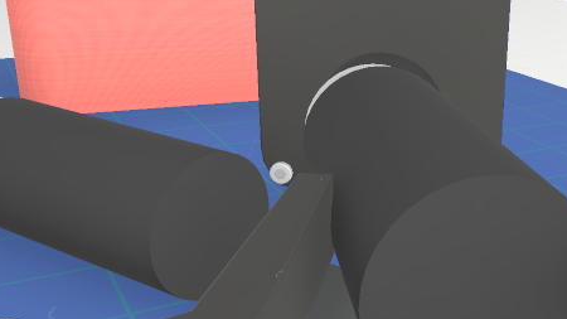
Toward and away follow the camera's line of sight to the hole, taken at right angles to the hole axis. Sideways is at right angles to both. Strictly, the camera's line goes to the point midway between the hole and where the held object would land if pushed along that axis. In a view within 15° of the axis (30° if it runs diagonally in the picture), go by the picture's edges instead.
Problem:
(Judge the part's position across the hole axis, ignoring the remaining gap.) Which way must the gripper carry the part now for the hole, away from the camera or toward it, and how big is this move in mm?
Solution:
Away from the camera, 3.3 mm.

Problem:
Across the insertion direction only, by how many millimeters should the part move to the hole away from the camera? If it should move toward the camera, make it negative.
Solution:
+3.3 mm

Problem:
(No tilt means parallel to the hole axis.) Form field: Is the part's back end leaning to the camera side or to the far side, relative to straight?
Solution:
The back end leans 8° to the camera side.

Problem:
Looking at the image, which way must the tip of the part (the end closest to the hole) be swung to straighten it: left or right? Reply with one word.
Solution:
right

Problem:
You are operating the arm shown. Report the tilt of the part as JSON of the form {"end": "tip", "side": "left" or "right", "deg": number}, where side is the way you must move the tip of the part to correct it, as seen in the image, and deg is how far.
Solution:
{"end": "tip", "side": "right", "deg": 15}
